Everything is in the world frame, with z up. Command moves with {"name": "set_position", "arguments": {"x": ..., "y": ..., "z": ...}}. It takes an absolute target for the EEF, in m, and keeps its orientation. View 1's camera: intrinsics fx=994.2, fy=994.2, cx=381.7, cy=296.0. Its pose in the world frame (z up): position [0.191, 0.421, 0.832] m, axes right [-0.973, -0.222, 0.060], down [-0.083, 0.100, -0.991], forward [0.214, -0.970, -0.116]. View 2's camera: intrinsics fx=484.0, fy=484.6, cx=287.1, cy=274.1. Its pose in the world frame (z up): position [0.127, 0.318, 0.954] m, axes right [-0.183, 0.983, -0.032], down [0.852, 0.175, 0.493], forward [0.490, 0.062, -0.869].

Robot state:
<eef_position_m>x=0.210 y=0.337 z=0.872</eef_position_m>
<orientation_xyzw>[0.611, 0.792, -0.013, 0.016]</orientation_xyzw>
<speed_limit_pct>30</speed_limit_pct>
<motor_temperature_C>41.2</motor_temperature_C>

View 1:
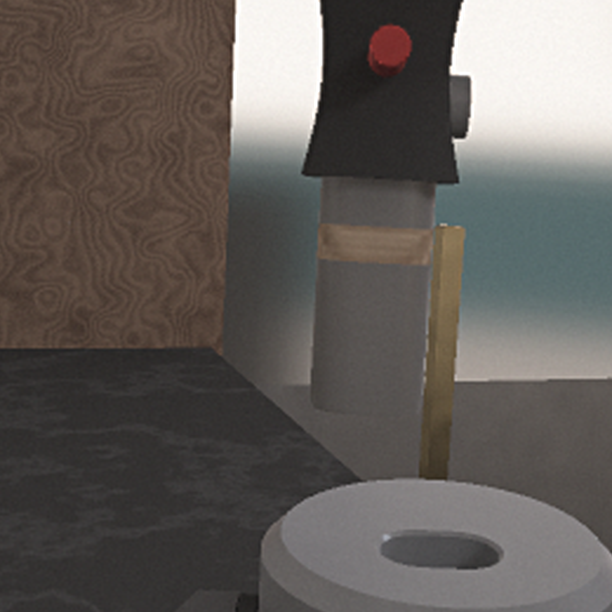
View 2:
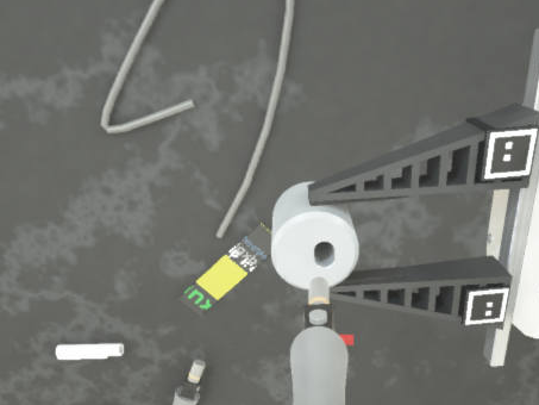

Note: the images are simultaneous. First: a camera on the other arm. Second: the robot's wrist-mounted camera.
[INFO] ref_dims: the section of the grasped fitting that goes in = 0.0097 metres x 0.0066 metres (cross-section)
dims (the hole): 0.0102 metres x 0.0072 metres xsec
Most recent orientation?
[0.611, 0.792, -0.013, 0.016]

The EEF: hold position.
{"name": "set_position", "arguments": {"x": 0.210, "y": 0.337, "z": 0.872}}

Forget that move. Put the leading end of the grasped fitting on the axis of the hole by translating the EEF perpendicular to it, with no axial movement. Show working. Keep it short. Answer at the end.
Now at x=0.210 y=0.337 z=0.872
Move by x=-0.007 y=0.001 z=0.000
x: 0.210 - 0.007 = 0.203
y: 0.337 + 0.001 = 0.338
z: 0.872 + 0.000 = 0.872
=> {"name": "set_position", "arguments": {"x": 0.203, "y": 0.338, "z": 0.872}}
